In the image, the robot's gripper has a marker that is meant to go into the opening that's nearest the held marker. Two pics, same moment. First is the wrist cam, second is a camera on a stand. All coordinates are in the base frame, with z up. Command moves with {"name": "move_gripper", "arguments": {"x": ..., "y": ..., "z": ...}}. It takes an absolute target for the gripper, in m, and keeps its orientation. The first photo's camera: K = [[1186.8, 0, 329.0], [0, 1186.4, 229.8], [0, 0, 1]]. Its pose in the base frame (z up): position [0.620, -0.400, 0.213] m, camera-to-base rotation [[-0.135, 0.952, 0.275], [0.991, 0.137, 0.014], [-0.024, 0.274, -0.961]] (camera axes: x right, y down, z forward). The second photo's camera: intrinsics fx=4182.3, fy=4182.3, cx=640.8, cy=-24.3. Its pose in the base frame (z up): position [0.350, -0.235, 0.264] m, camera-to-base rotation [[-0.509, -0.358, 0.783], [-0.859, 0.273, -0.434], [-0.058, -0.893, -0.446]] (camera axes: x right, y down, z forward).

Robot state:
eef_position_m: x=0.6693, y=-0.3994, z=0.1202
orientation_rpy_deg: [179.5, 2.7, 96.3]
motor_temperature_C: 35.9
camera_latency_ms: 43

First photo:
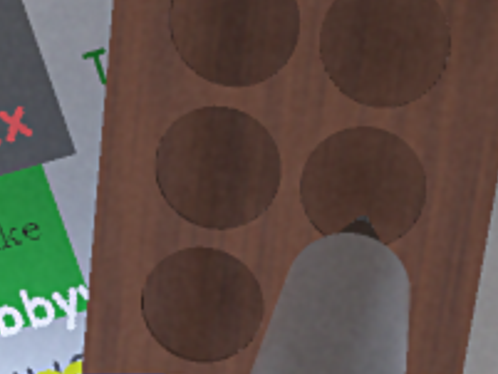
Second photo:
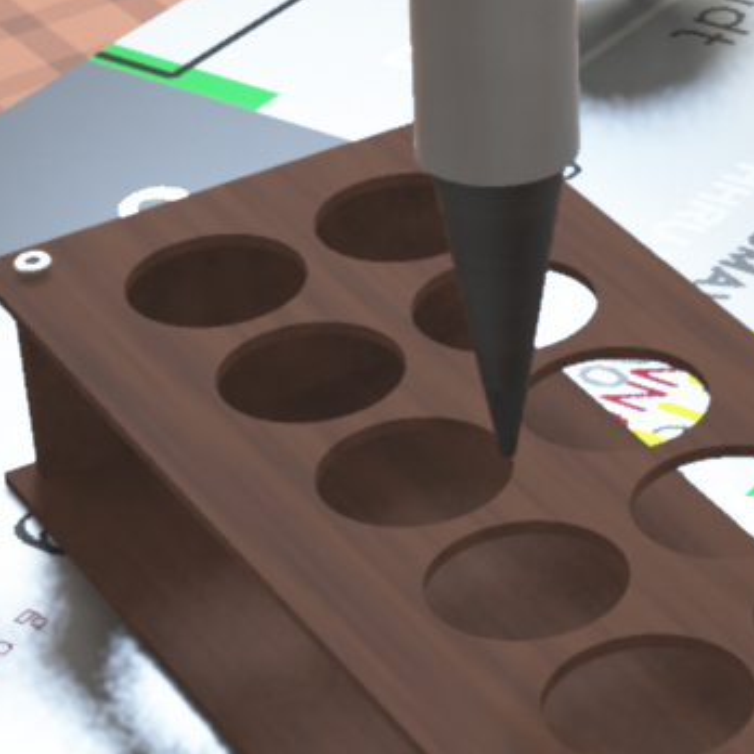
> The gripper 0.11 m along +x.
{"name": "move_gripper", "arguments": {"x": 0.7793, "y": -0.3994, "z": 0.1202}}
